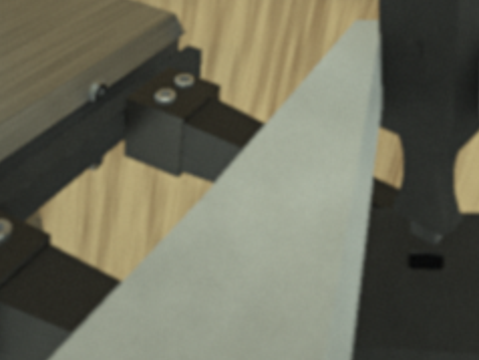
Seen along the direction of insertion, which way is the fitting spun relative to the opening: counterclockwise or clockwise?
It's spun clockwise.

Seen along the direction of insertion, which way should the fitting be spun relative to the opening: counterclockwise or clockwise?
It should be spun counterclockwise.

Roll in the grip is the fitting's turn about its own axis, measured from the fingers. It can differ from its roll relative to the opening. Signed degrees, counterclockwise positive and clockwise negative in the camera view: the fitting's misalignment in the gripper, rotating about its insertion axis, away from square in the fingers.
-32°

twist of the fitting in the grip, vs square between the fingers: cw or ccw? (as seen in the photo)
cw

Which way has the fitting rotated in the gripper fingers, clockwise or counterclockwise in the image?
Clockwise

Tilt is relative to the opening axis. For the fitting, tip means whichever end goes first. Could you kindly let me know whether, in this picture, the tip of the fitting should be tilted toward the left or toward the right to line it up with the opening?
The tip should be tilted toward the right.

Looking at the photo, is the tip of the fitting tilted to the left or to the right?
To the left.
